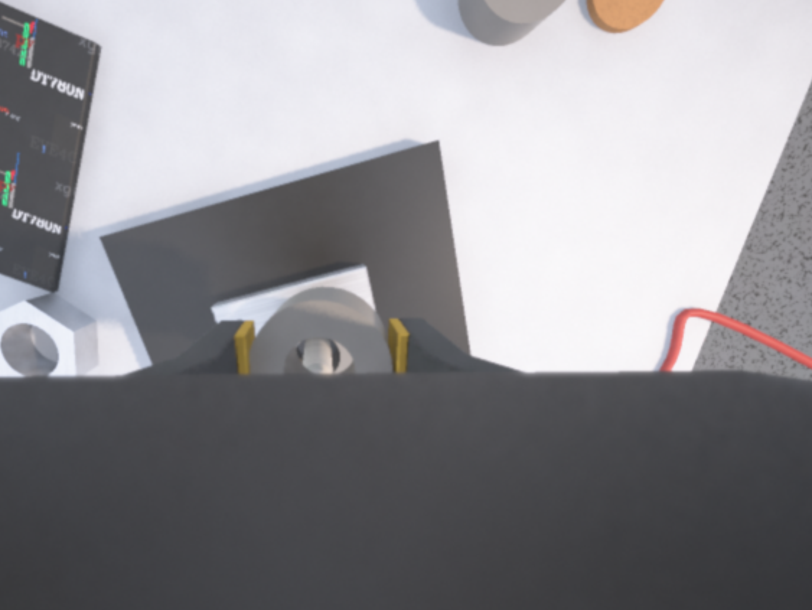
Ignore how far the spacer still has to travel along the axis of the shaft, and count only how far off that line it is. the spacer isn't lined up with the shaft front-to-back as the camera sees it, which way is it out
forward, toward the camera

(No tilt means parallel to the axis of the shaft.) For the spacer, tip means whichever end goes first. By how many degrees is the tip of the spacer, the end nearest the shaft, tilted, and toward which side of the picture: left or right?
5° to the right

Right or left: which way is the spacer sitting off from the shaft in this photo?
right

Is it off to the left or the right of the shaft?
right
